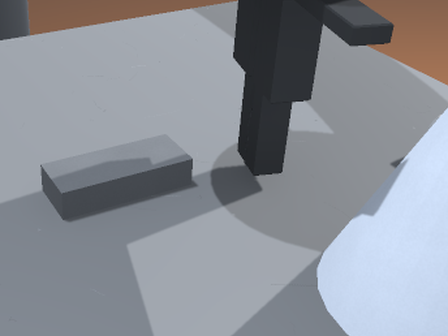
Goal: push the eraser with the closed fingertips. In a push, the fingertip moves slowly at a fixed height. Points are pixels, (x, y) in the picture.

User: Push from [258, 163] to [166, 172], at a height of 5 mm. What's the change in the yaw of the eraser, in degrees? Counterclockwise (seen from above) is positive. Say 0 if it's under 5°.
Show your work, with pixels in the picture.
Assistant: In the picture, it goes mostly left.
The center of mass is at [117, 174].
The push's line passes through the center of mass.
Pushing left, through the center of mass, slides it with almost no turn.
Answer: 0
